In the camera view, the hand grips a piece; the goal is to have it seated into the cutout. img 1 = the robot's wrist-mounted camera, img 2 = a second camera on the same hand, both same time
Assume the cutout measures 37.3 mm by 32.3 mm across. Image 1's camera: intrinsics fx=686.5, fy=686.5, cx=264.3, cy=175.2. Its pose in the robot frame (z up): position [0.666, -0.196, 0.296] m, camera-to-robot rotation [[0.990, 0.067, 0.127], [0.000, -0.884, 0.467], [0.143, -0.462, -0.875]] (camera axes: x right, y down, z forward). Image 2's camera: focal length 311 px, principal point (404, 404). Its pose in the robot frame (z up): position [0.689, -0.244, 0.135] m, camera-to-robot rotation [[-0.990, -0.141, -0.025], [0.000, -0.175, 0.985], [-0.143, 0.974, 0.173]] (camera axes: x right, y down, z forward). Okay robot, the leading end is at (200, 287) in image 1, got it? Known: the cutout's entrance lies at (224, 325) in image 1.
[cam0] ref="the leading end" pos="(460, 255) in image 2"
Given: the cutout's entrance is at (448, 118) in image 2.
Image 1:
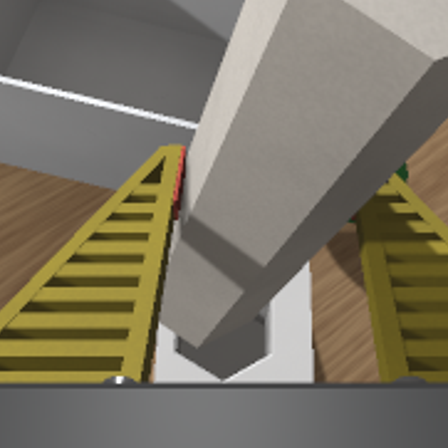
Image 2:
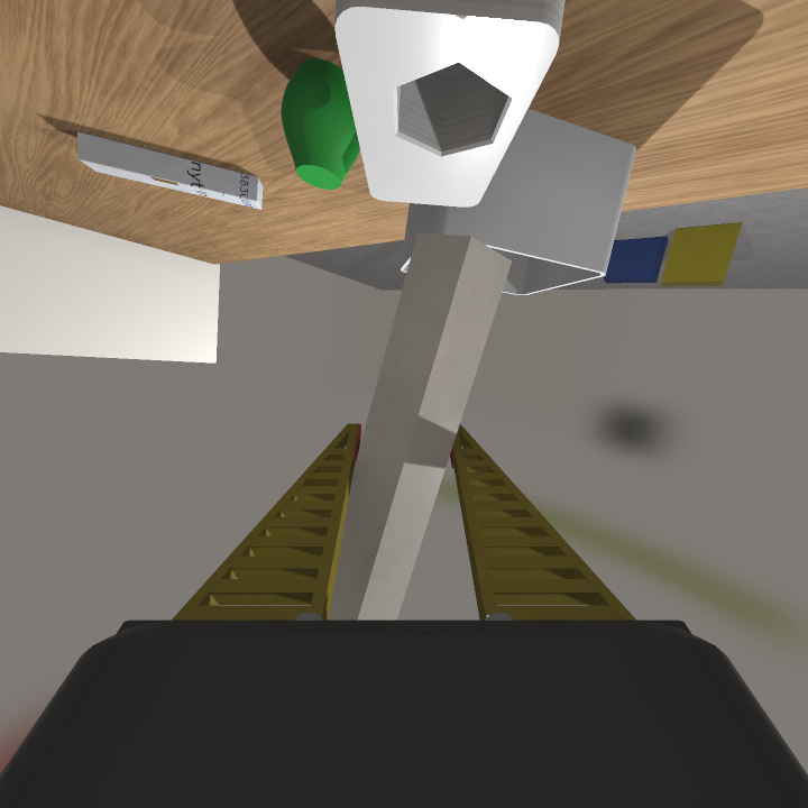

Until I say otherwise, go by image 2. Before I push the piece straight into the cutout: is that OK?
Not yet. Tilt the piece's tail end 12 degrees to the right, pivoting on its leading end. Move the piece 7.9 mm to the left and 0.9 mm toward the viewer. Then slide it straight in.
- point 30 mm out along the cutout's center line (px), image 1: (226, 298)
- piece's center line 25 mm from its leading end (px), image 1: (218, 258)
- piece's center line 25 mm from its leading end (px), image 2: (438, 328)
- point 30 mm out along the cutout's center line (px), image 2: (439, 221)
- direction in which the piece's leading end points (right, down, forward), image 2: [0.27, -0.95, -0.16]
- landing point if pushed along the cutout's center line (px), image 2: (473, 121)
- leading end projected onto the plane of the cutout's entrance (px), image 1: (201, 324)
